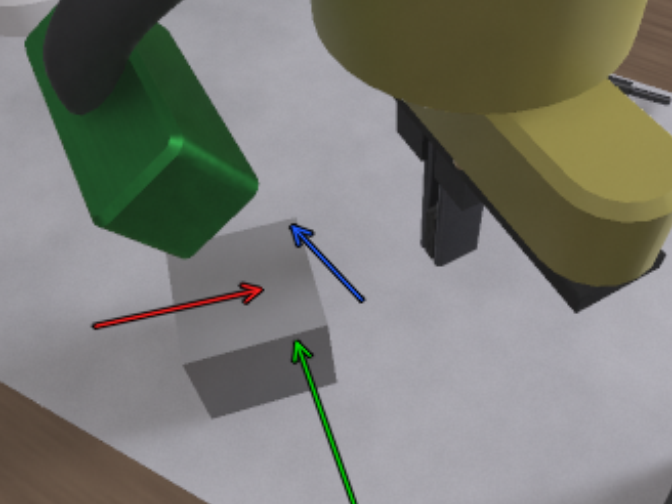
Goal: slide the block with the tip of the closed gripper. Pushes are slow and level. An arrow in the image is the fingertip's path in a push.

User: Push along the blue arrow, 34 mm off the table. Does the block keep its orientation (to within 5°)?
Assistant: No
